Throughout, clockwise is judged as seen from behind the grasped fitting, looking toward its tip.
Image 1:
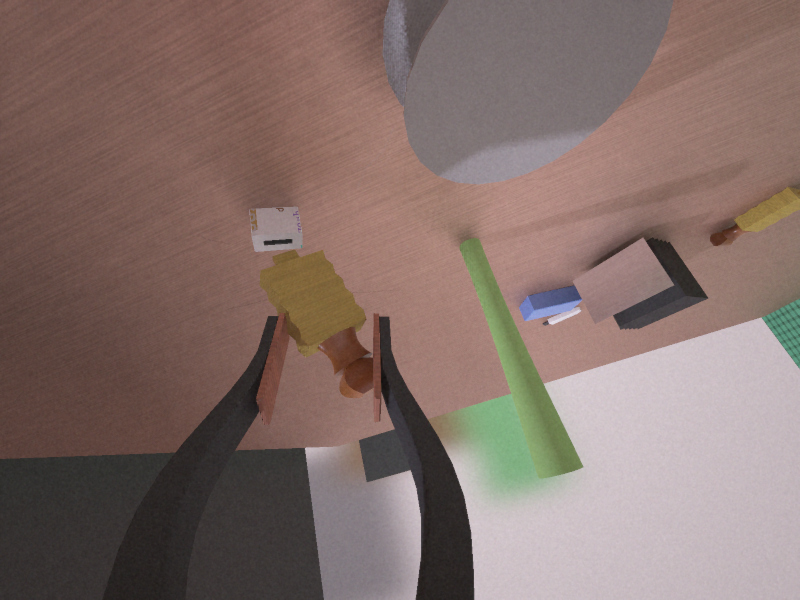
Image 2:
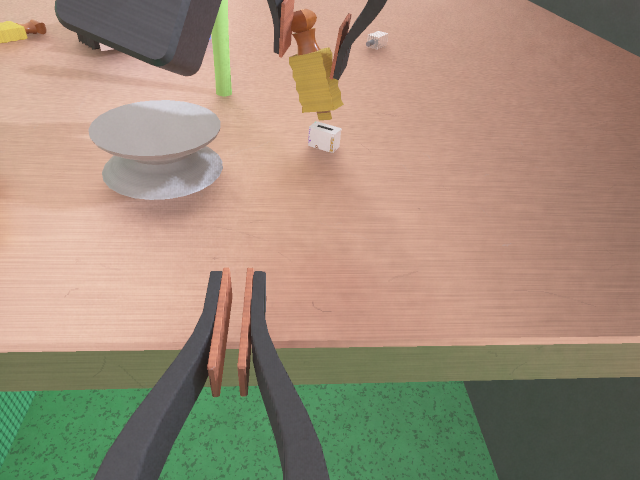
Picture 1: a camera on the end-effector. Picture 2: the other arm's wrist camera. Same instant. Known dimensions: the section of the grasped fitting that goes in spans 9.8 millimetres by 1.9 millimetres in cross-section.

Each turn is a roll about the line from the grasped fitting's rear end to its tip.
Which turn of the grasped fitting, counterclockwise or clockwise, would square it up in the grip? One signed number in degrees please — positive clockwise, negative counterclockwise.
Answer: -18
